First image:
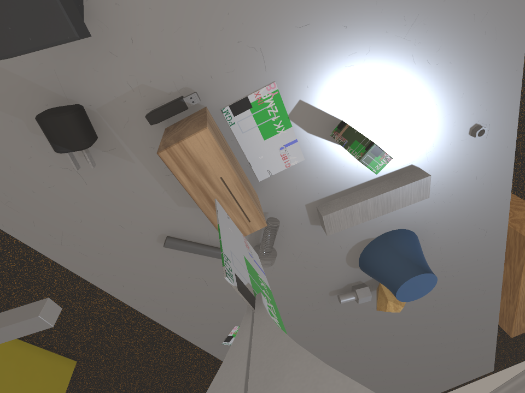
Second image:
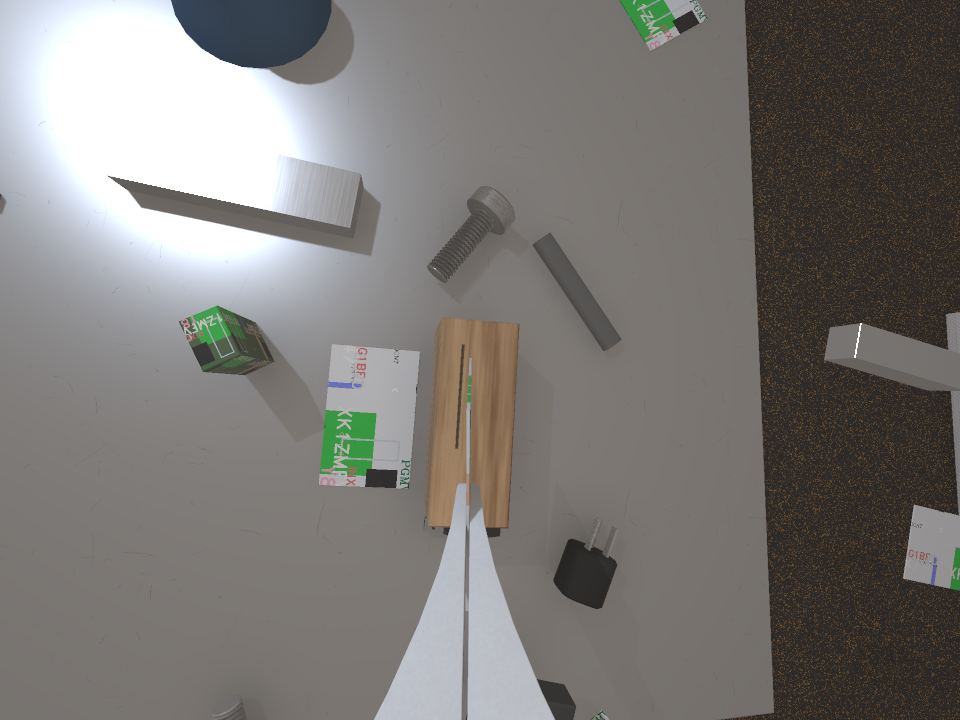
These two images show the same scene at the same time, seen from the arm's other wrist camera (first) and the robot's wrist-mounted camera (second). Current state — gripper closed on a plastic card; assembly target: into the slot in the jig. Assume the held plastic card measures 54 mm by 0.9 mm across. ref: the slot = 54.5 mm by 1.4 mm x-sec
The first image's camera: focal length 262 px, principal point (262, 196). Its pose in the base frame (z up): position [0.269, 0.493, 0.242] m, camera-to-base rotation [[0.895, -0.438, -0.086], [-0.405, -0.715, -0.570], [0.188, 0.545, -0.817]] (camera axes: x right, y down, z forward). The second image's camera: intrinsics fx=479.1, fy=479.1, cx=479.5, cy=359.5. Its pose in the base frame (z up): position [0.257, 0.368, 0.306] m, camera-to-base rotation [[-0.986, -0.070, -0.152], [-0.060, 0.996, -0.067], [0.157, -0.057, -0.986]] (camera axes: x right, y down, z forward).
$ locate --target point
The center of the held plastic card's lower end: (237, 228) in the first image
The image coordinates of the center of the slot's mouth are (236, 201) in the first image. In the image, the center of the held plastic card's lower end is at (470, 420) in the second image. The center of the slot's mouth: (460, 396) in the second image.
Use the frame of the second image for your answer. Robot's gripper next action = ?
Tilt the plastic card's tail end 8° right and 12° up in the image, pivoting on its tip. Twist it 4° clockwise, as seen from its tail end. Shift the plastic card 1 mm right and 9 mm up in the image. Then push it straight in.
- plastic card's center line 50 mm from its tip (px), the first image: (248, 269)
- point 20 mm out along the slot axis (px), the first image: (238, 215)
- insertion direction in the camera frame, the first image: [-0.19, -0.54, 0.82]
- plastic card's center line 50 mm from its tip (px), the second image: (469, 462)
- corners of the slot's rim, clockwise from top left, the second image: (461, 346), (464, 346), (458, 447), (455, 446)
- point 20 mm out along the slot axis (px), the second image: (464, 397)
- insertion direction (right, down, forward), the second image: [-0.16, 0.06, 0.99]
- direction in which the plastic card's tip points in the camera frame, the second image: [-0.01, -0.15, 0.99]
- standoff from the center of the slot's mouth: 46 mm
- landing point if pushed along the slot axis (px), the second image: (458, 414)
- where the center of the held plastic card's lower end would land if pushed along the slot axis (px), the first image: (231, 193)
